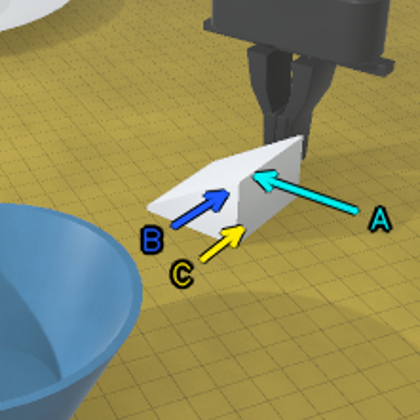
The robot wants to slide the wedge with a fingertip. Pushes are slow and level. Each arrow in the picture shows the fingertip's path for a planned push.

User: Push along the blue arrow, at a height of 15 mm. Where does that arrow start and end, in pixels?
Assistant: From (174, 225) to (224, 194)

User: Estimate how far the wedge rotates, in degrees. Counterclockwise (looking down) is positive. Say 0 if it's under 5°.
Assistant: 0
